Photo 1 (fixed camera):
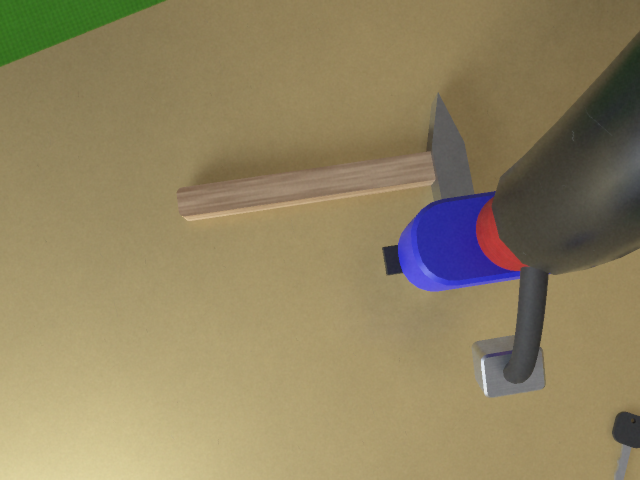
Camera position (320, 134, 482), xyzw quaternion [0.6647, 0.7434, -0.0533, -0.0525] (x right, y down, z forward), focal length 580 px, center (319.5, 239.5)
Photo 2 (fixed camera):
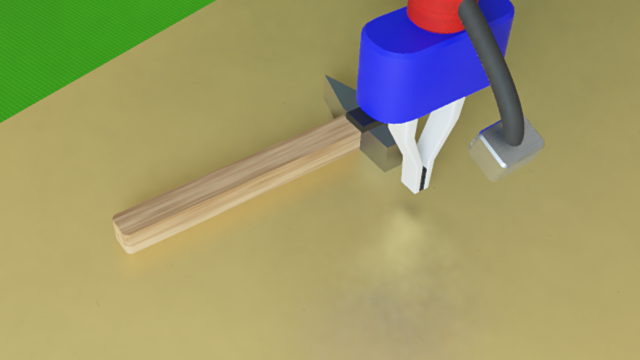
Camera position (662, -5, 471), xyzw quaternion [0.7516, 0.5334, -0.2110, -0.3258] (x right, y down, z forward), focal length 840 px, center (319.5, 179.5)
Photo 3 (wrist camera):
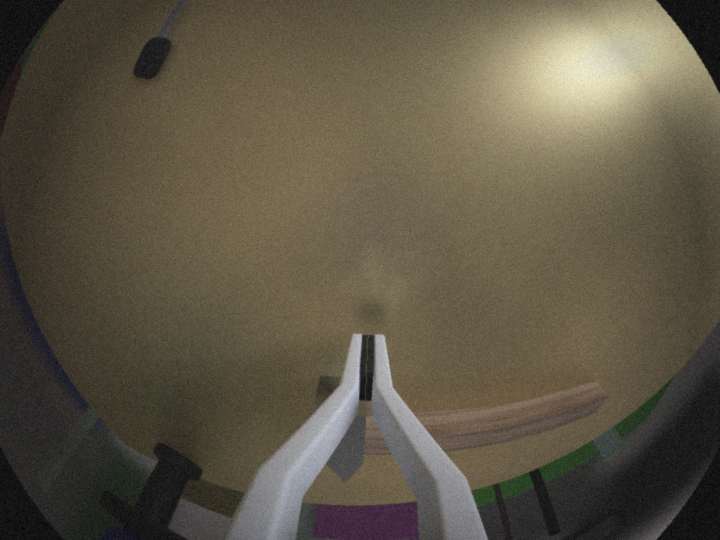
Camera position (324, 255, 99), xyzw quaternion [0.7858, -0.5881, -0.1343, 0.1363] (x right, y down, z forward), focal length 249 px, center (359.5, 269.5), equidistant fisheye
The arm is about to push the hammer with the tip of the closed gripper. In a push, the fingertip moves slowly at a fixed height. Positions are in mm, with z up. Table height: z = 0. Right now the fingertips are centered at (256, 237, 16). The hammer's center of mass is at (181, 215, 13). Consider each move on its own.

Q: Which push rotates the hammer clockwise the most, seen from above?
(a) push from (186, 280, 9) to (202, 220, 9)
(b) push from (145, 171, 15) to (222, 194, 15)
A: (a)

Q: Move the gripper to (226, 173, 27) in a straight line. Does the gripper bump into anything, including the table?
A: No

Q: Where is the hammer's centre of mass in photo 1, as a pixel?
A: (431, 171)

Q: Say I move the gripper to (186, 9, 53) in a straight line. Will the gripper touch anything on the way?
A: No

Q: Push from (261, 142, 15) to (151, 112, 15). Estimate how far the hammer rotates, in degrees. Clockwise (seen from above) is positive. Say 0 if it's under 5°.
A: 38

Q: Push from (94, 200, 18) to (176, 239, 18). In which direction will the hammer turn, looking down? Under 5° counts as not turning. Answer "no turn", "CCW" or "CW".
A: CW

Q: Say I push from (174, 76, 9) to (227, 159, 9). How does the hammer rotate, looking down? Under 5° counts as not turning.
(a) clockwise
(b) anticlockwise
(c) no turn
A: b

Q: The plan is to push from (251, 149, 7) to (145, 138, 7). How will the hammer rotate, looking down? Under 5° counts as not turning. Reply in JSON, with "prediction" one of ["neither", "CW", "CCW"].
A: {"prediction": "CW"}

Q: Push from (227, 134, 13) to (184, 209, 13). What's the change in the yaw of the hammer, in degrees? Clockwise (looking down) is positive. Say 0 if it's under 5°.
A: 25

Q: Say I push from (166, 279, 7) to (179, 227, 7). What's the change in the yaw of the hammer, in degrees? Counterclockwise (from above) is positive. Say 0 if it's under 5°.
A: 0

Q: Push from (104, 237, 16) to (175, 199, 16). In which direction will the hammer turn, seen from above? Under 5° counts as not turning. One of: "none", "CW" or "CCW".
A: CCW

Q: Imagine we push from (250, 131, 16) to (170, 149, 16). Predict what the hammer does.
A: It slides, and turns clockwise by about 35° (seen from above).
